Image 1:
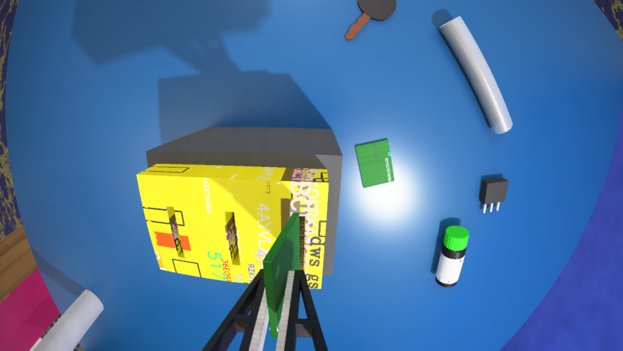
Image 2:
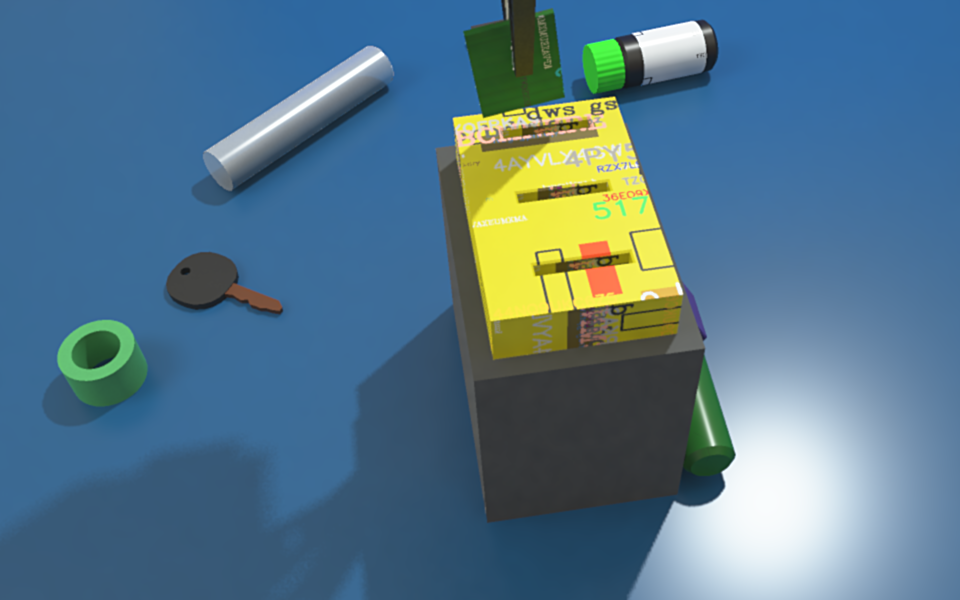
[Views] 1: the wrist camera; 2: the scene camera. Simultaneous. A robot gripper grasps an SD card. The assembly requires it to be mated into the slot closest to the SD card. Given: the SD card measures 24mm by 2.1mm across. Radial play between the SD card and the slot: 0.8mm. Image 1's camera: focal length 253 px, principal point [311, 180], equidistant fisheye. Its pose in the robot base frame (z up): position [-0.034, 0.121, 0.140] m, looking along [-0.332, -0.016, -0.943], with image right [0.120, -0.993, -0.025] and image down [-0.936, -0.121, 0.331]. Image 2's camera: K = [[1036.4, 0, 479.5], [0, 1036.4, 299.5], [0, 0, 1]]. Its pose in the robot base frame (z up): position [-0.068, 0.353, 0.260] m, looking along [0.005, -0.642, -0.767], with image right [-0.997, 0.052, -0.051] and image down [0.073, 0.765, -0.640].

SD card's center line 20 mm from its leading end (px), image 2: [514, 55]
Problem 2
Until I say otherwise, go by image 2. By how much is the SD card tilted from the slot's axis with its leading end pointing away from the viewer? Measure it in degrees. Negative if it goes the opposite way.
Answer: 8
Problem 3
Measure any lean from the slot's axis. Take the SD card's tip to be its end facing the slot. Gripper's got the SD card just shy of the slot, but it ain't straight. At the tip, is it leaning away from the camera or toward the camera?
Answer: Away
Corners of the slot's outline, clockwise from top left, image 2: [501, 129], [588, 117], [590, 126], [503, 137]
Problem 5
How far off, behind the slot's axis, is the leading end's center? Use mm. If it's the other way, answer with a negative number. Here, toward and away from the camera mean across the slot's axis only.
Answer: -1.4
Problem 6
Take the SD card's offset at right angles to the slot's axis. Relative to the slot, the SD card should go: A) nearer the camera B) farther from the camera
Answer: B
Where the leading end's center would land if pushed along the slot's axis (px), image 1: [298, 231]
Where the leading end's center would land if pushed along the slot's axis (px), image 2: [523, 131]
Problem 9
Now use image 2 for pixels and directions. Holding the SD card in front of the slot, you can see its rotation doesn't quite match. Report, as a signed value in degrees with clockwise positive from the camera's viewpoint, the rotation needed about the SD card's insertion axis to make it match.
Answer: +2 degrees
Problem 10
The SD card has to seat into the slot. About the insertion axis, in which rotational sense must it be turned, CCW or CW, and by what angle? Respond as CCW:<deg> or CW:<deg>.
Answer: CW:2
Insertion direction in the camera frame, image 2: [0.05, 0.64, 0.77]
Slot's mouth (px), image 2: [546, 127]
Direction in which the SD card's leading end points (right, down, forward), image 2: [0.15, 0.52, 0.84]
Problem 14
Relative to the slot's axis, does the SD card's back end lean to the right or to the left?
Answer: Left
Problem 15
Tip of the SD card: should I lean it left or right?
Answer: Left.
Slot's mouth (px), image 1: [299, 246]
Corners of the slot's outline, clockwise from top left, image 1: [294, 216], [305, 217], [303, 271], [294, 271]
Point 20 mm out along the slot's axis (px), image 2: [546, 72]
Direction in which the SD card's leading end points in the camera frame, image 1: [0.14, -0.21, 0.97]
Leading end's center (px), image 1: [296, 245]
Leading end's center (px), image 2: [523, 105]
